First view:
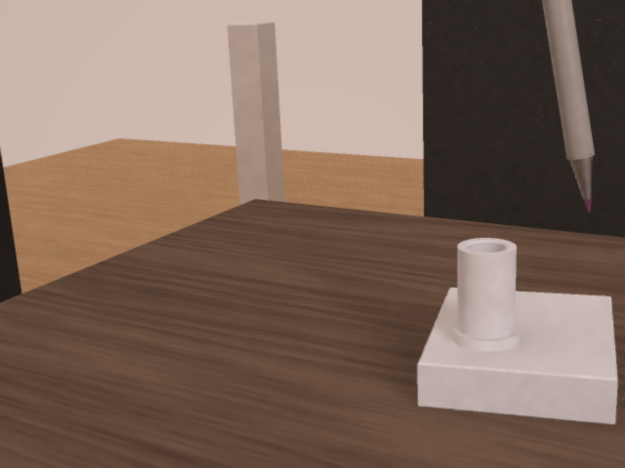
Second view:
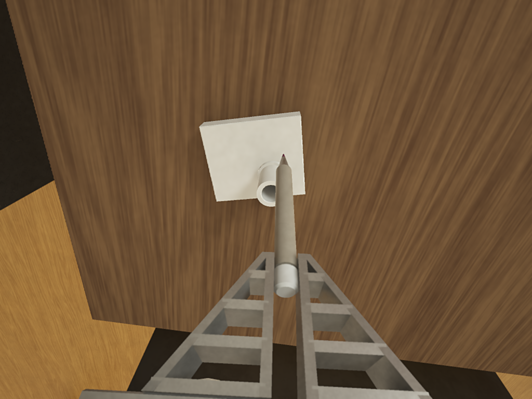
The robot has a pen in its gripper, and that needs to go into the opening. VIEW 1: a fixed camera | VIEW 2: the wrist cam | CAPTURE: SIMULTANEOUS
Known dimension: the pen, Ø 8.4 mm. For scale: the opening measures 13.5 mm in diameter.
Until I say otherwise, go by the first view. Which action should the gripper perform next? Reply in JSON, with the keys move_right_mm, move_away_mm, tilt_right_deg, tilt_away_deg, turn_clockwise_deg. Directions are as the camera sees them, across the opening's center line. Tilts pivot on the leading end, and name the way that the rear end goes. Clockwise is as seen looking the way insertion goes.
{"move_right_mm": -33.0, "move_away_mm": 13.2, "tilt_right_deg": 10, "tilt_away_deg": -1, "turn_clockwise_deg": 0}
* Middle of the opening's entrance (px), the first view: (486, 246)
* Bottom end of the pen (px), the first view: (589, 212)
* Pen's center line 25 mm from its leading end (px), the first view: (577, 136)
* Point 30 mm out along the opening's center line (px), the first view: (487, 162)
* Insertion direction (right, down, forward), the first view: [0.05, 0.96, 0.28]
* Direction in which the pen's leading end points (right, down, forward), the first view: [0.21, 0.95, 0.21]
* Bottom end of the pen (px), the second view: (283, 154)
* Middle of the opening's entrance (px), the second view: (270, 194)
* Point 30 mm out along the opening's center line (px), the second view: (269, 216)
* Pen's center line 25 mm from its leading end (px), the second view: (283, 178)
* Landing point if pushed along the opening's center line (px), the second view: (283, 146)
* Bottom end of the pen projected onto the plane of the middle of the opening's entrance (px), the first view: (587, 261)
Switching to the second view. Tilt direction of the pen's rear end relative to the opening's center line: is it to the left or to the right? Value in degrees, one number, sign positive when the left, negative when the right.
-1
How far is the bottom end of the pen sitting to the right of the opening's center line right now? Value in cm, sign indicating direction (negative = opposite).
0.7
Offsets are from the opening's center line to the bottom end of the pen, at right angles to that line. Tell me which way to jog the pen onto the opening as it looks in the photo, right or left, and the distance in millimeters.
Left, 7 millimeters
